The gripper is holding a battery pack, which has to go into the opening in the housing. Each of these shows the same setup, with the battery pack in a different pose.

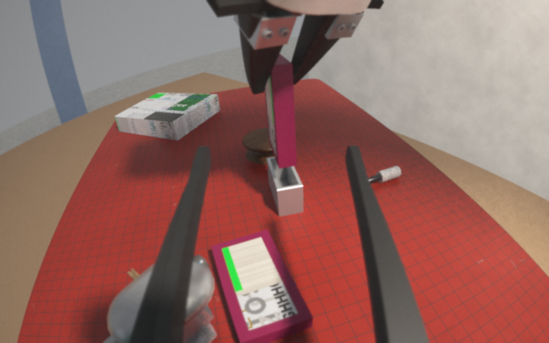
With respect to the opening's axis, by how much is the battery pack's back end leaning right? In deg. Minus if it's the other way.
0.0
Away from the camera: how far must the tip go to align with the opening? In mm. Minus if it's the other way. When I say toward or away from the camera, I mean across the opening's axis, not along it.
0.4
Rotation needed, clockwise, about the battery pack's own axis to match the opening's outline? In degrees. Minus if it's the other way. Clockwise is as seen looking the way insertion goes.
0.0
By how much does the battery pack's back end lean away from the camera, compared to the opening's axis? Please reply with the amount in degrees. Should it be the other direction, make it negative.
0.0
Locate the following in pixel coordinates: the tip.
[282, 153]
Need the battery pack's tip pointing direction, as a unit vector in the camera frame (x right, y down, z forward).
[0.06, 0.83, 0.56]

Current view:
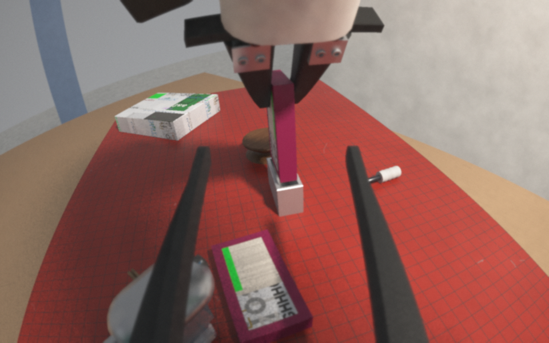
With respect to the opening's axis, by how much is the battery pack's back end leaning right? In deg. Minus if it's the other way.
0.0
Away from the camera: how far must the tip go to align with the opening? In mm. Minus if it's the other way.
0.0
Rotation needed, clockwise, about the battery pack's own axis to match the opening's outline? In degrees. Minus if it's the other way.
0.0
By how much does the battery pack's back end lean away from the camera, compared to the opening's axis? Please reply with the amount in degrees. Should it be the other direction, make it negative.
0.0
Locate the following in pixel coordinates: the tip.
[283, 167]
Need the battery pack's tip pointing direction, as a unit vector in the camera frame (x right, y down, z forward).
[0.06, 0.83, 0.56]

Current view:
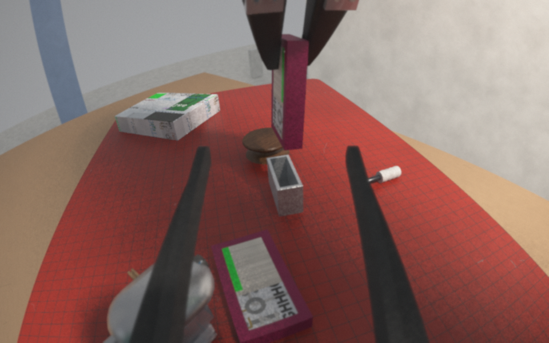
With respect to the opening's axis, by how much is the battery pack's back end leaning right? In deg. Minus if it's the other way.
4.7
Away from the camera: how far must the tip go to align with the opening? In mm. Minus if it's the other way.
1.0
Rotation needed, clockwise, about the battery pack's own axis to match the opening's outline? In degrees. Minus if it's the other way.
2.6
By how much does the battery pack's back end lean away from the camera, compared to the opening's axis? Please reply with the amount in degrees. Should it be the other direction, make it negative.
0.7
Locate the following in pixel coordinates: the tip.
[285, 136]
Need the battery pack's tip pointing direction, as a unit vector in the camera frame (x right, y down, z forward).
[-0.02, 0.84, 0.55]
